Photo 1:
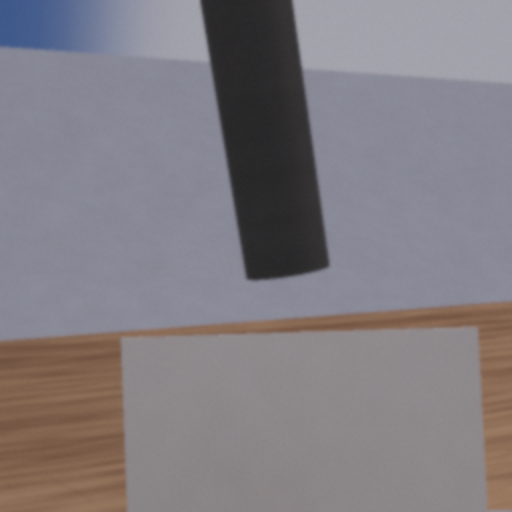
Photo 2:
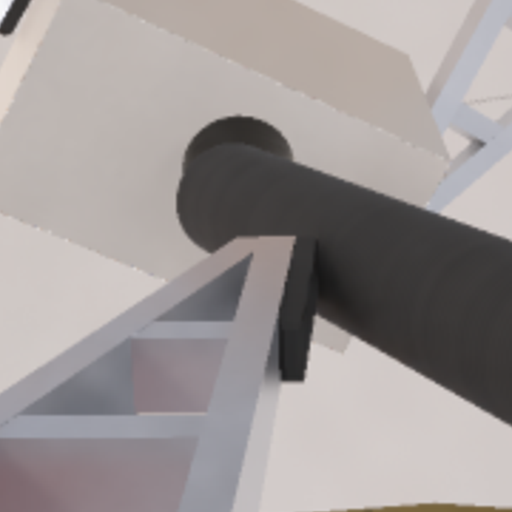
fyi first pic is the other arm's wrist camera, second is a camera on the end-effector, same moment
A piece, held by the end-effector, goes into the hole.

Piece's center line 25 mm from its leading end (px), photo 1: [256, 64]
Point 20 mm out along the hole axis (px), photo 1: [274, 192]
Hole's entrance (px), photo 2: [238, 168]
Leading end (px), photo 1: [288, 272]
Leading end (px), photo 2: [231, 199]
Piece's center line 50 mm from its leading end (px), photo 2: [450, 301]
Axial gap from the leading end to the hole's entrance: 9.6 mm
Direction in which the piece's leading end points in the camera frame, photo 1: [0.15, 0.94, 0.30]
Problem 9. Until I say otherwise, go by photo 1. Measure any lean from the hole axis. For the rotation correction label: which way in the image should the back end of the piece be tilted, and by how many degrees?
Right, 6°
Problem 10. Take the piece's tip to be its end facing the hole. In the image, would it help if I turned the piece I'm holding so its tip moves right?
No
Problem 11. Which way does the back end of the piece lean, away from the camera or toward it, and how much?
Toward the camera, 20 degrees.
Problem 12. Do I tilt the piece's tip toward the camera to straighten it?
Yes.
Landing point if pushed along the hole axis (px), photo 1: [291, 346]
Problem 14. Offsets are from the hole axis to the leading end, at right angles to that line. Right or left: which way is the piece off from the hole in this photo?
It's off to the right.
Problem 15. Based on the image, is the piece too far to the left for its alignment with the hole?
No
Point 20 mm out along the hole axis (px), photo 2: [247, 251]
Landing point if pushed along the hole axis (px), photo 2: [228, 162]
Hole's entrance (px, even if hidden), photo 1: [281, 346]
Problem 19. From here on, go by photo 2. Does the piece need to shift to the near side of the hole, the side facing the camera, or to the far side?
far
